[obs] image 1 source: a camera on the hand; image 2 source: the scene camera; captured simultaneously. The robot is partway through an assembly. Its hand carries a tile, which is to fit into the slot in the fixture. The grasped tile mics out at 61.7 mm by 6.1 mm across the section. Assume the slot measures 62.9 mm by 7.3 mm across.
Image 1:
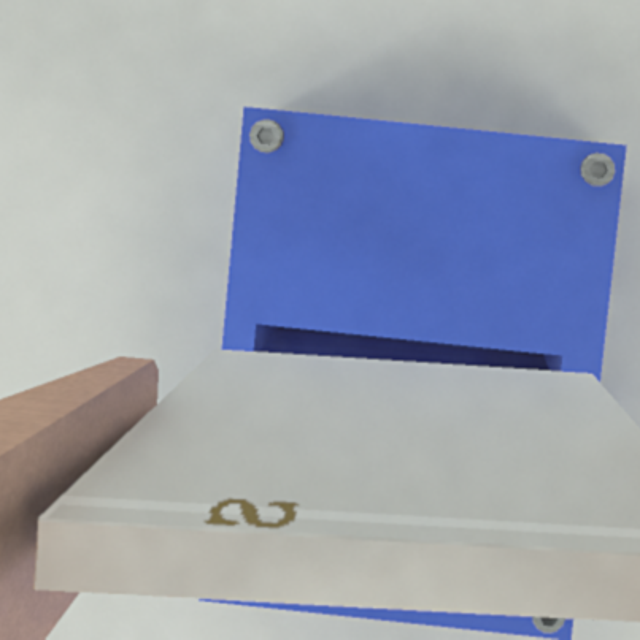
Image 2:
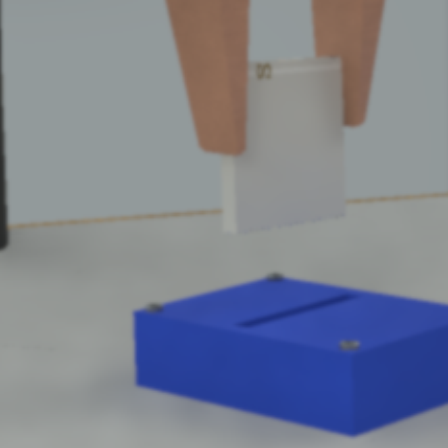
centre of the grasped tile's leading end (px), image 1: (403, 379)
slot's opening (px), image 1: (407, 357)
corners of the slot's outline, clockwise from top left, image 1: (255, 323), (562, 355), (558, 390), (252, 358)
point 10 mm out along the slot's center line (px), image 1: (404, 372)
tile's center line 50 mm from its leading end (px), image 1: (400, 522)
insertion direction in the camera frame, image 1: [0.01, -0.04, 1.00]
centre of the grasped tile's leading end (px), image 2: (286, 224)
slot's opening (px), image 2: (299, 310)
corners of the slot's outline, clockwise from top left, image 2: (232, 324), (347, 293), (362, 296), (248, 327)
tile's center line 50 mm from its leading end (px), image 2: (282, 86)
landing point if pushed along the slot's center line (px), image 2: (288, 307)
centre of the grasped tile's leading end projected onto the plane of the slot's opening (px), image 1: (411, 330)
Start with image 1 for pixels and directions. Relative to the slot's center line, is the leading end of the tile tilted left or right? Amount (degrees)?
left, 2°
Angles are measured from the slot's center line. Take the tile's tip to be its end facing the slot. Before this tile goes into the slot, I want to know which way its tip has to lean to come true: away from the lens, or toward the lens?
Toward the lens
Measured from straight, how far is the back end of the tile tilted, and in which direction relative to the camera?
3°, toward the camera
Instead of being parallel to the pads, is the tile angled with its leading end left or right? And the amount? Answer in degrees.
left, 4°
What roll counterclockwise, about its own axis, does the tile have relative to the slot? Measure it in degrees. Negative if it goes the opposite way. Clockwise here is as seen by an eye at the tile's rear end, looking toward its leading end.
2
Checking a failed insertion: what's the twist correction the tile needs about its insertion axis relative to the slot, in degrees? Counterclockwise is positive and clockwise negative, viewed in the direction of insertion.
-2°
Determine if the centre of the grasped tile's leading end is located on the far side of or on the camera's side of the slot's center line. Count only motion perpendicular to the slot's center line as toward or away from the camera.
camera's side
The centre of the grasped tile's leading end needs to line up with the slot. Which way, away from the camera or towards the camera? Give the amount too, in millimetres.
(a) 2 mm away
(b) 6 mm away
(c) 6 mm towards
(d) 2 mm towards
b
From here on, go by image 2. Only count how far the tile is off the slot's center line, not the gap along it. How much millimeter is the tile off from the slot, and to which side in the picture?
4 mm to the left
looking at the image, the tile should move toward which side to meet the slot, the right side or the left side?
the right side
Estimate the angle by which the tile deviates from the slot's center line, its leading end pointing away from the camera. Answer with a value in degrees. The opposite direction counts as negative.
-4
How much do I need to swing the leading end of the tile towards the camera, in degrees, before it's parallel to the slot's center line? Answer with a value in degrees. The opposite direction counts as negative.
-4
